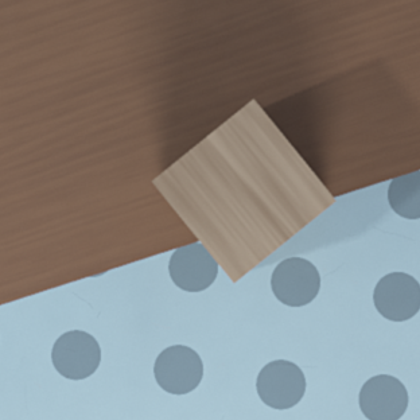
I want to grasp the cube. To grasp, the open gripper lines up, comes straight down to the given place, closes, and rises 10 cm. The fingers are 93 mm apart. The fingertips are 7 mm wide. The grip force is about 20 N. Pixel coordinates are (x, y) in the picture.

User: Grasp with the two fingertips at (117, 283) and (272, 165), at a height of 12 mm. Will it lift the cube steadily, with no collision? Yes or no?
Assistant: No
